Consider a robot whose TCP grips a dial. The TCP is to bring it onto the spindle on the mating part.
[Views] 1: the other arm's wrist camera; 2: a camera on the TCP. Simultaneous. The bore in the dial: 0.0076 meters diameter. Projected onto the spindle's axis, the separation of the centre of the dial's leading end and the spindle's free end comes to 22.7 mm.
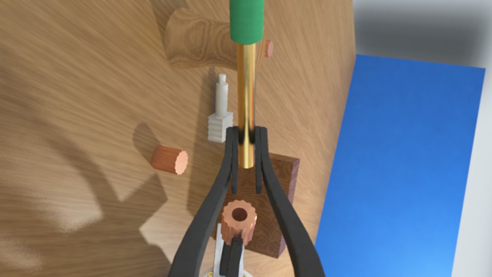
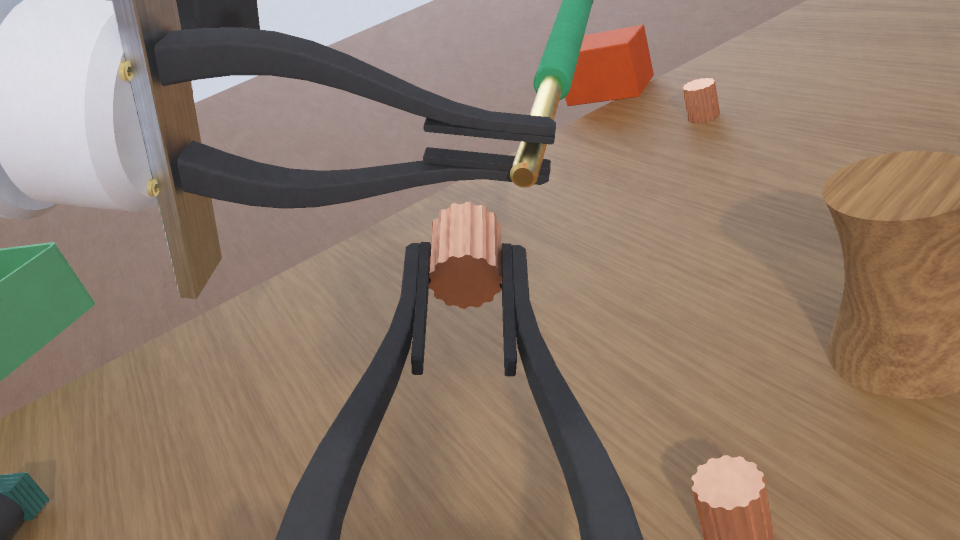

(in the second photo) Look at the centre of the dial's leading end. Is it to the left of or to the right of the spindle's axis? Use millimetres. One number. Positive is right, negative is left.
-9
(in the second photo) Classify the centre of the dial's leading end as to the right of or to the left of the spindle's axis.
left
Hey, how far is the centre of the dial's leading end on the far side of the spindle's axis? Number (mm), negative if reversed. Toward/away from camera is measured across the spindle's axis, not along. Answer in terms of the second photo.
5
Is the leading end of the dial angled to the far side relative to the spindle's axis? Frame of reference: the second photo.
no
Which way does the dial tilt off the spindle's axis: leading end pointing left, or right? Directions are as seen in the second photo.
left
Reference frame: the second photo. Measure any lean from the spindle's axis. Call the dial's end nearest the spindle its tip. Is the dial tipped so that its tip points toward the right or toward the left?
Its tip points toward the left.
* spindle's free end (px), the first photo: [246, 164]
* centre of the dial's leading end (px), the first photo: [239, 214]
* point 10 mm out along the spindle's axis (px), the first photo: [246, 180]
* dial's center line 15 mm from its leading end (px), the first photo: [237, 229]
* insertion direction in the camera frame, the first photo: [0.00, -0.80, -0.60]
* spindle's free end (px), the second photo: [523, 177]
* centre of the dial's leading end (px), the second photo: [466, 229]
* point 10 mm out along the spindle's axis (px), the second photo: [517, 196]
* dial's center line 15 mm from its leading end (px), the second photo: [465, 272]
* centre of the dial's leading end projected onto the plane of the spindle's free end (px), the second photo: [484, 182]
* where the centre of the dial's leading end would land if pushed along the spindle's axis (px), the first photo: [239, 179]
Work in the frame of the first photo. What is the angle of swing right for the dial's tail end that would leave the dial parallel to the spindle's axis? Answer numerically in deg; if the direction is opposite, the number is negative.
5
